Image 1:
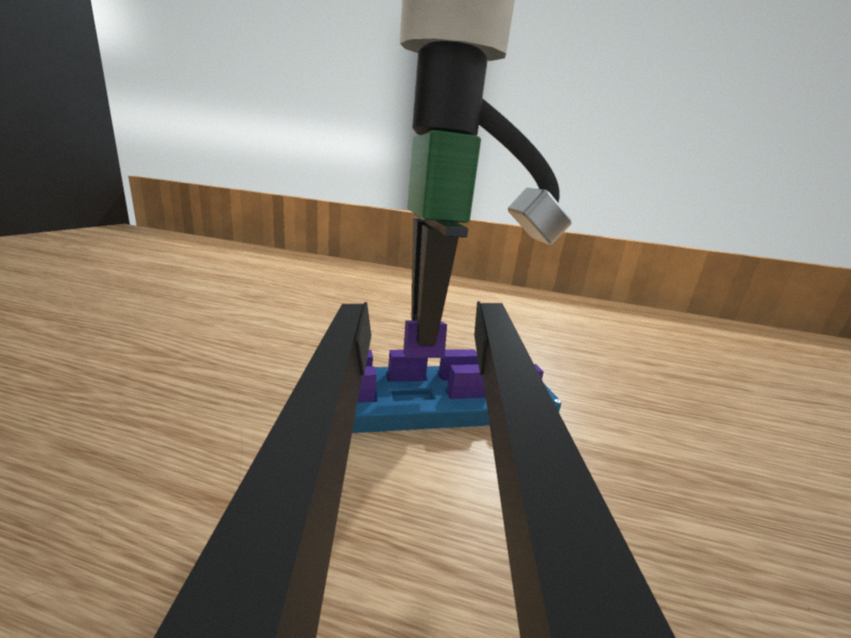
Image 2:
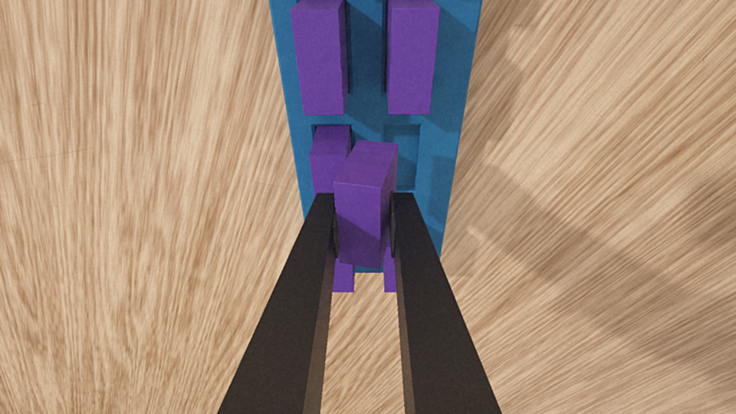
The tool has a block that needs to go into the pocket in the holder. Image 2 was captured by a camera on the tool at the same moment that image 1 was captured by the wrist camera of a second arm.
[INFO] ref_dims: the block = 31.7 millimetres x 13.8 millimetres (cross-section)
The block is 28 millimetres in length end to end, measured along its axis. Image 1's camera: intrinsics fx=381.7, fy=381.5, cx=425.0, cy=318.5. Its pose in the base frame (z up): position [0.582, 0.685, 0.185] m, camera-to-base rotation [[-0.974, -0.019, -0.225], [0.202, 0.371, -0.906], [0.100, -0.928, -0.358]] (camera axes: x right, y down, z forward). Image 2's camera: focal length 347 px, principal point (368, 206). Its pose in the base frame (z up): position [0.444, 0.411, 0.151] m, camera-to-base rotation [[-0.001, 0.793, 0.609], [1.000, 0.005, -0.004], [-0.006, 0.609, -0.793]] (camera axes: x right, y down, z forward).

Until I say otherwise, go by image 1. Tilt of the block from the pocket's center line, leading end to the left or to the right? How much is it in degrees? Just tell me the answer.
1.9° right
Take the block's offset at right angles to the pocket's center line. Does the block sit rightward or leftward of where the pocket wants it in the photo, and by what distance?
Rightward, 5.7 mm
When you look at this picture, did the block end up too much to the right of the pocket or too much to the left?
right
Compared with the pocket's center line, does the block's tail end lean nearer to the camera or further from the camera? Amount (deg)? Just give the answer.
13.0° further
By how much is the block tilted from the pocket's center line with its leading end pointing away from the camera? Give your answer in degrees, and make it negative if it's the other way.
-13.0
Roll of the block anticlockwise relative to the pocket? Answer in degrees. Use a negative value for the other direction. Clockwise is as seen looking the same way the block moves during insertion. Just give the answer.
0.0
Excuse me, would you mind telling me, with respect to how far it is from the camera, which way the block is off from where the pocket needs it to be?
Too far from the camera
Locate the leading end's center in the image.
(423, 355)
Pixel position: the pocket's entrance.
(412, 394)
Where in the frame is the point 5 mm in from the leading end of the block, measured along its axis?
(424, 349)
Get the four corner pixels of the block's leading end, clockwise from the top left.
(403, 353), (440, 354), (444, 358), (406, 357)
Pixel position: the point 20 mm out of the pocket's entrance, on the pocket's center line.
(414, 372)
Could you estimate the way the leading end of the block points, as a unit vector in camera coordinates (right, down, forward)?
[-0.07, 0.99, 0.14]
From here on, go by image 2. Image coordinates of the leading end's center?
(377, 181)
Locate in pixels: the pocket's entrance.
(400, 161)
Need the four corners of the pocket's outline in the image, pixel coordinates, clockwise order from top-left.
(383, 126), (421, 126), (415, 191), (382, 192)
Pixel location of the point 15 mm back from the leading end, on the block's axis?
(368, 204)
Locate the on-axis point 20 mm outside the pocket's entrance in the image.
(404, 186)
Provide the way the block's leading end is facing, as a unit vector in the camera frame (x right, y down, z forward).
[0.23, -0.58, 0.78]
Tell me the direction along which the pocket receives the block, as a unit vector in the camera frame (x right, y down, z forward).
[0.01, -0.61, 0.79]
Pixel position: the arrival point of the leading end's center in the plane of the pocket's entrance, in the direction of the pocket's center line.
(376, 144)
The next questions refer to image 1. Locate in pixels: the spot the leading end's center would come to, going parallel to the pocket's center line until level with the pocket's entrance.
(420, 386)
